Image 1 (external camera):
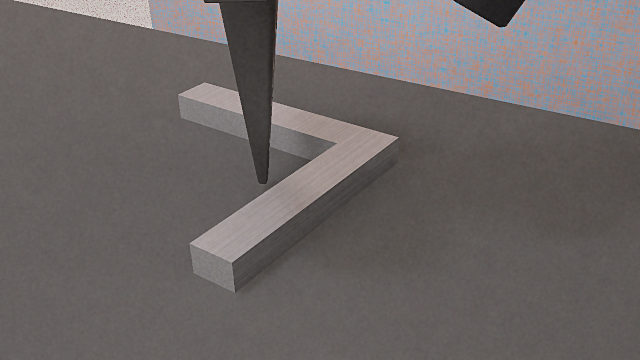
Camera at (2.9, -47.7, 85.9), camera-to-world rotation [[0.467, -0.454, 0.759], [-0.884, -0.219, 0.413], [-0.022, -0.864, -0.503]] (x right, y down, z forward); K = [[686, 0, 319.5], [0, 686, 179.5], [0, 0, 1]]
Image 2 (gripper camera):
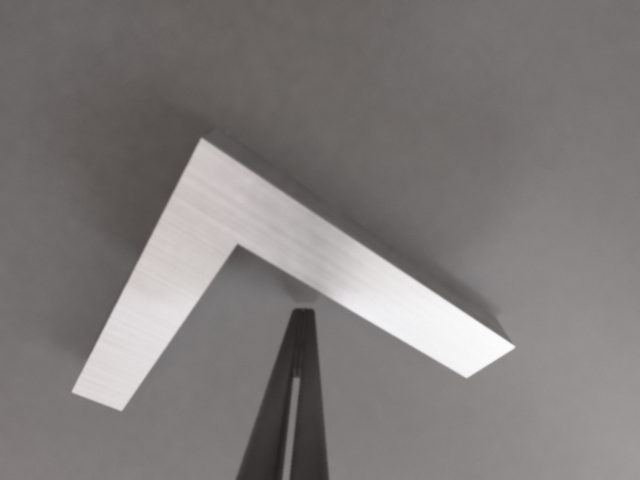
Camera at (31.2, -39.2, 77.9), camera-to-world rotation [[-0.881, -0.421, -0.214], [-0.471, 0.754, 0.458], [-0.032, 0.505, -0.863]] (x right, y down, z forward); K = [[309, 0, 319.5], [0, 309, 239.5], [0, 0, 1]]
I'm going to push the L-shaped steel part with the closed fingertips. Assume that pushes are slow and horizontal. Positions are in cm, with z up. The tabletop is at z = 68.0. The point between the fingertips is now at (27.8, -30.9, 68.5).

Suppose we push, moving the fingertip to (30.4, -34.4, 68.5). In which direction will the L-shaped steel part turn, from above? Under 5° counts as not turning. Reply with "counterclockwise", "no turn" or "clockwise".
counterclockwise

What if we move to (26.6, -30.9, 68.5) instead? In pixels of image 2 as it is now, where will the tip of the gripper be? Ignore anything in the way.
(330, 322)

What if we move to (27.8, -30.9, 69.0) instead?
(303, 319)

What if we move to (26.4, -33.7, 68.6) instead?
(371, 276)

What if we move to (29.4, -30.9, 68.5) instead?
(268, 296)
